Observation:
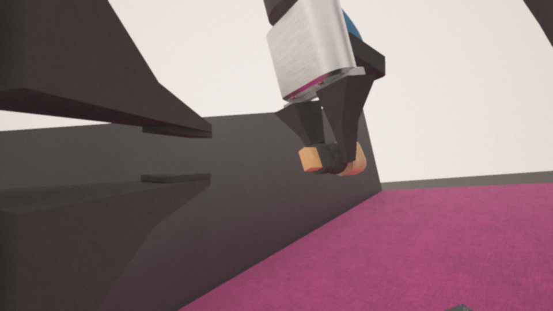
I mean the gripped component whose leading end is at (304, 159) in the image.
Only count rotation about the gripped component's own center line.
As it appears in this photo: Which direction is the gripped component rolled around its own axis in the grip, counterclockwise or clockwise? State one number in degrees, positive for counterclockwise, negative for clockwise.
17
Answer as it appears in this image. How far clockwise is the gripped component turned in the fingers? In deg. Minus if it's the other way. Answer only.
-17
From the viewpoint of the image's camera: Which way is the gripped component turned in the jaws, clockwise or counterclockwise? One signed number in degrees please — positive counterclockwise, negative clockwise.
17
